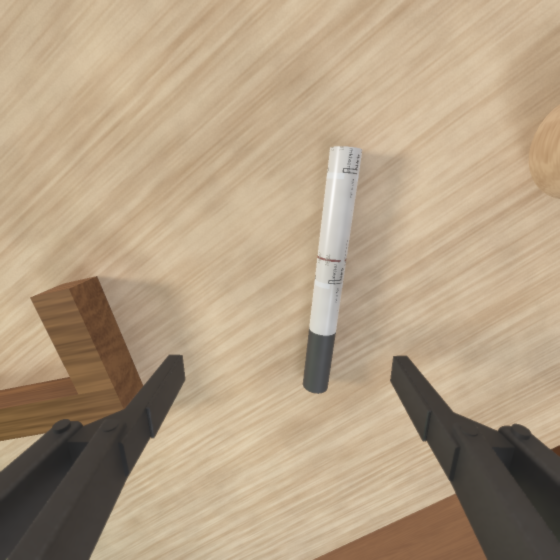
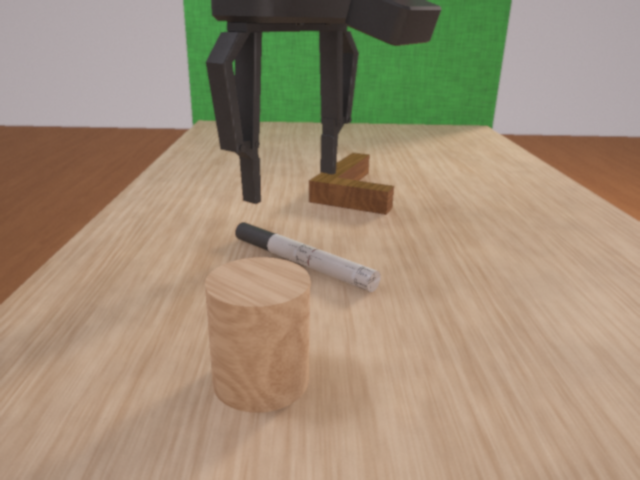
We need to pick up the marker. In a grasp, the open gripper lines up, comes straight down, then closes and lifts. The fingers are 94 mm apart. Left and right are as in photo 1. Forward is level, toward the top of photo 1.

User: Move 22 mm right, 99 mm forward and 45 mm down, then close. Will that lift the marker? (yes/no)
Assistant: yes
